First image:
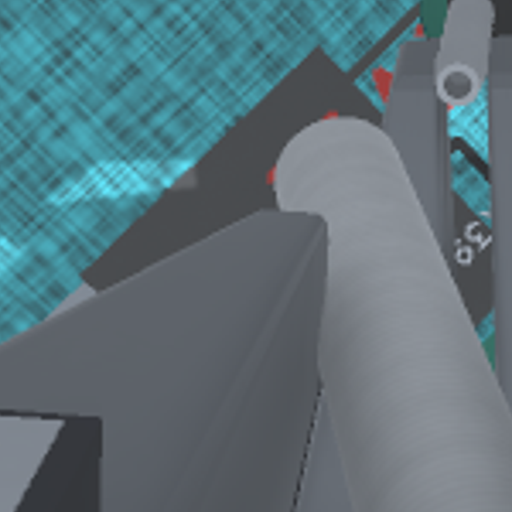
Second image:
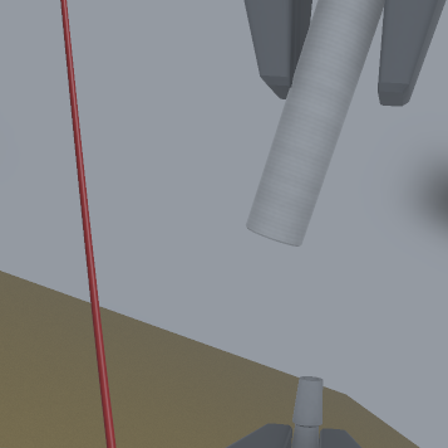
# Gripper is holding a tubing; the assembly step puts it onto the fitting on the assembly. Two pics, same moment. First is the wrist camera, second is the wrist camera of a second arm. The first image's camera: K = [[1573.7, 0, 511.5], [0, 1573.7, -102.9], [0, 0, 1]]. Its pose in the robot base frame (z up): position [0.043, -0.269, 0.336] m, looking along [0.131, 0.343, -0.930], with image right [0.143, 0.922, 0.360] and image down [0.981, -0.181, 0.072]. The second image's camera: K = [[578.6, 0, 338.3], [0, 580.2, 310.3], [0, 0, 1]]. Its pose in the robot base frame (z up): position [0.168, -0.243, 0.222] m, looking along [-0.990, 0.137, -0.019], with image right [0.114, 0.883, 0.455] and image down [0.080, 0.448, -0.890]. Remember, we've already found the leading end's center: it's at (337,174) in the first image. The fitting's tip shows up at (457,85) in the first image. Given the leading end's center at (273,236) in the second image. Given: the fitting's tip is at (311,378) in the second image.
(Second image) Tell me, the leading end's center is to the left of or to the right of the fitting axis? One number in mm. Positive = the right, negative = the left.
-8
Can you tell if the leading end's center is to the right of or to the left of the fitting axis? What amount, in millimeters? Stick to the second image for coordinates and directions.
8 mm left
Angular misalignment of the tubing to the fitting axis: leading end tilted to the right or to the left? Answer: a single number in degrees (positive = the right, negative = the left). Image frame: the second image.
-14
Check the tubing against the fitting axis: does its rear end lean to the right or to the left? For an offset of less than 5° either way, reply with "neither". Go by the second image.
Right
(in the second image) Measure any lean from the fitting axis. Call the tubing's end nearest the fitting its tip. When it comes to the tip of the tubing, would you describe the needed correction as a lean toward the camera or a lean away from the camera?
Toward
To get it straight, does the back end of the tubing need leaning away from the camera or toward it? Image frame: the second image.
Away from the camera
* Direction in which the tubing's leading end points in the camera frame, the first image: [-0.25, -0.26, 0.93]
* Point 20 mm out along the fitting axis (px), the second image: (322,253)
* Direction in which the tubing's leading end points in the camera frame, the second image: [-0.34, 0.92, 0.20]
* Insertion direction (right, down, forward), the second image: [-0.09, 0.99, 0.07]
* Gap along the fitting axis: 22 mm
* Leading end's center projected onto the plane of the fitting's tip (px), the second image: (262,375)
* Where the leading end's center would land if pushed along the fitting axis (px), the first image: (368,96)
